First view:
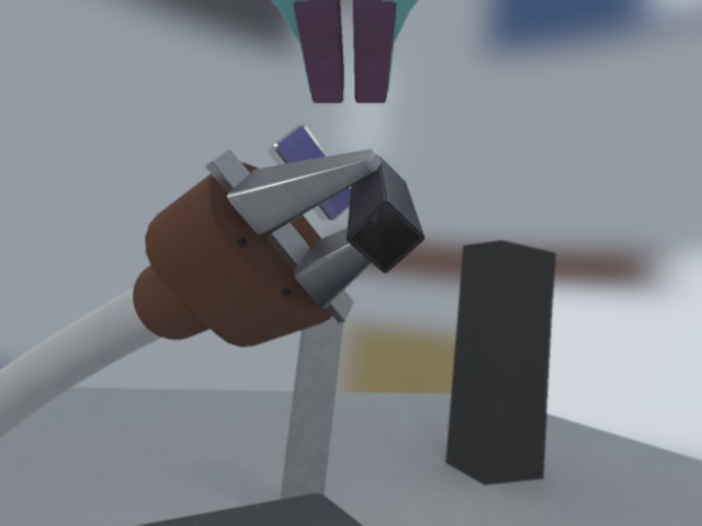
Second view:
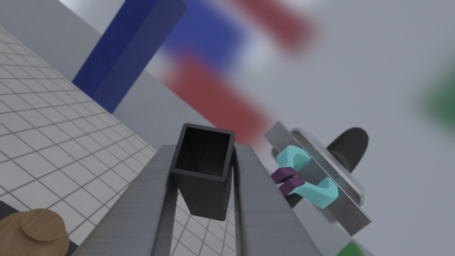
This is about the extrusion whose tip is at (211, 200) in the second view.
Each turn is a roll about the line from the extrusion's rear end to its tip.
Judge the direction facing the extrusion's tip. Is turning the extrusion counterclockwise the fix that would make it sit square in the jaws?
No
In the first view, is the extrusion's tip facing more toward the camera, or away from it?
Toward
